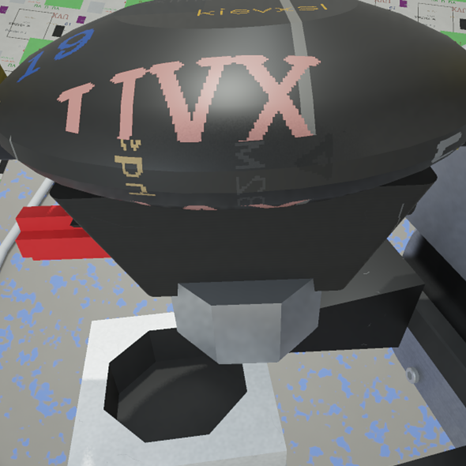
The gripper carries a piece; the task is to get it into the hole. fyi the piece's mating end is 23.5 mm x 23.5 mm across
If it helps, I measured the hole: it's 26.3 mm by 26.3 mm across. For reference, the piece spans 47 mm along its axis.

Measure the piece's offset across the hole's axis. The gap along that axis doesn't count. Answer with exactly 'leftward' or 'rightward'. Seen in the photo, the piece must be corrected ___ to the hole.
leftward
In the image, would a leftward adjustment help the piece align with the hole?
Yes
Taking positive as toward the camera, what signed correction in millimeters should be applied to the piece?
+1.5 mm
